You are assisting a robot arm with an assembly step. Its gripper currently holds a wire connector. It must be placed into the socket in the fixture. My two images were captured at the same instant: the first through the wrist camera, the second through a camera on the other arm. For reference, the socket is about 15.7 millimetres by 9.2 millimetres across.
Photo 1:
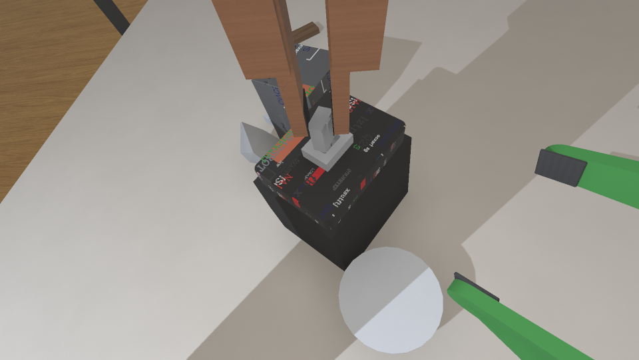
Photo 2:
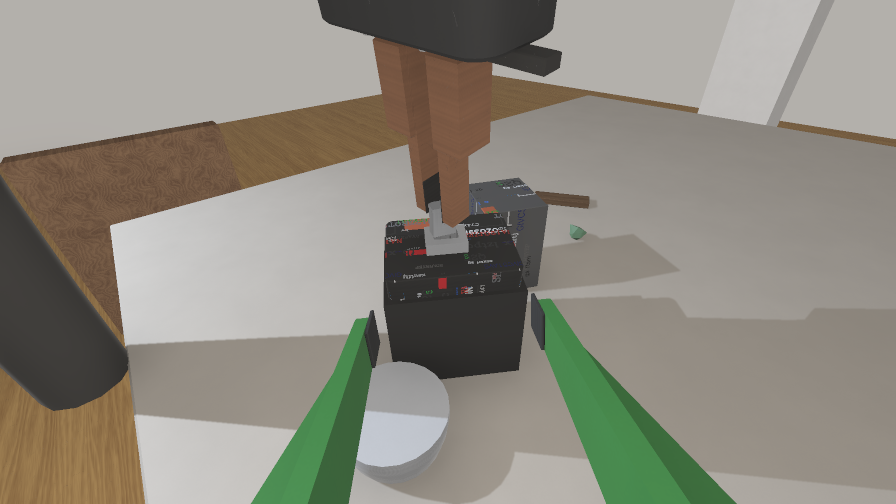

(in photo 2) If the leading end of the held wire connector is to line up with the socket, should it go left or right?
Right

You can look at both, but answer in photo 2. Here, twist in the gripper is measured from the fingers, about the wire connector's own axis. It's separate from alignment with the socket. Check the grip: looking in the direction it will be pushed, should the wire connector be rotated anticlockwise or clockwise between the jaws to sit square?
It should be rotated anticlockwise between the jaws.

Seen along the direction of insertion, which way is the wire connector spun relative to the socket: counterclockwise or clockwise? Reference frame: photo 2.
It's spun counterclockwise.

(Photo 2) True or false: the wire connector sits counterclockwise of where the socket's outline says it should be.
True.
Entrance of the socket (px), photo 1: [327, 141]
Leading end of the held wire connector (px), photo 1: [324, 141]
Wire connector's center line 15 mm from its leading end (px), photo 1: [321, 124]
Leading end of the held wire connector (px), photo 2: [442, 232]
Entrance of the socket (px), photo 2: [445, 234]
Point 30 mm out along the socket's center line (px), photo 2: [444, 193]
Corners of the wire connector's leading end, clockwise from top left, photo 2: [429, 231], [450, 226], [456, 233], [433, 238]
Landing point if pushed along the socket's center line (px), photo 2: [442, 234]
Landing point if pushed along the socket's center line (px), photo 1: [325, 143]

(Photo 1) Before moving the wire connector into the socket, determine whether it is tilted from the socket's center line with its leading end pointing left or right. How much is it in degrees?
1° right
